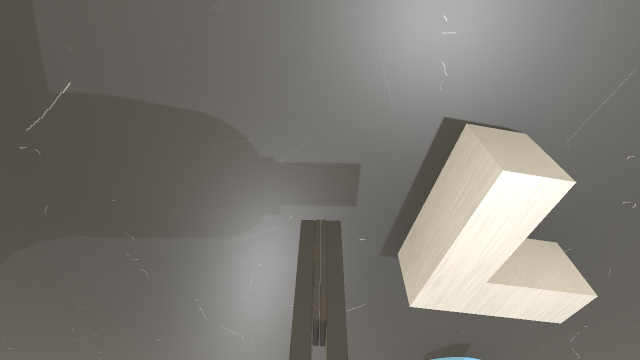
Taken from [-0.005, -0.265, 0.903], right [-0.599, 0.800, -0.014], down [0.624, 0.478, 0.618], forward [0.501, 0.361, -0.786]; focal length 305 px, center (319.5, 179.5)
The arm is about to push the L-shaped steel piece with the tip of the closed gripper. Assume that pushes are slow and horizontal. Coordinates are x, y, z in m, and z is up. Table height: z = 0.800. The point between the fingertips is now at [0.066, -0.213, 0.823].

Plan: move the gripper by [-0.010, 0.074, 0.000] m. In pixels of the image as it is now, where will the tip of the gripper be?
[462, 289]

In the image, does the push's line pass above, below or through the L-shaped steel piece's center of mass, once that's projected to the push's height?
Below it

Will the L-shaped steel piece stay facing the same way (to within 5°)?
No

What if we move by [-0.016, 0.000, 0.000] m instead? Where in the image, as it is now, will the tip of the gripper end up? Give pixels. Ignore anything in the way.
[348, 208]
